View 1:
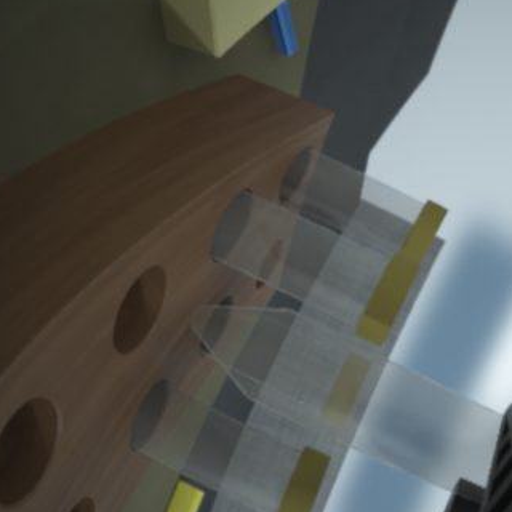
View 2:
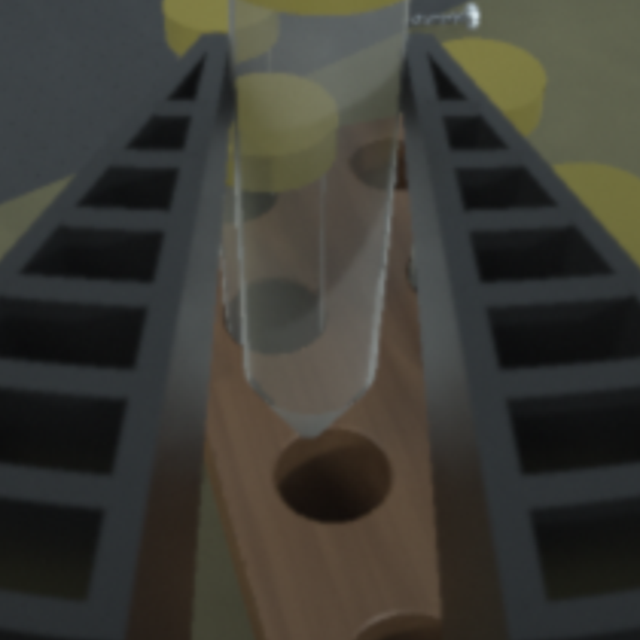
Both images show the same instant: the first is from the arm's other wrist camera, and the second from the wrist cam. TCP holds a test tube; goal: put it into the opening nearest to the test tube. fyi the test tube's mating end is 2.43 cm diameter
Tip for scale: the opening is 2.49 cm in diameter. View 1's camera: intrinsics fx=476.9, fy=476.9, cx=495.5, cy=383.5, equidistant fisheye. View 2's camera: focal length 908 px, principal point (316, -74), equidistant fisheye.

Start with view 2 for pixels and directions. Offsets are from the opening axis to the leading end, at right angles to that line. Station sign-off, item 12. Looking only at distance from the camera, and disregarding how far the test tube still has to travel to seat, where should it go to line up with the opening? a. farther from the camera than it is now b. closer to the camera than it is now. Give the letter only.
b
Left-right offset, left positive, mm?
5.2 mm
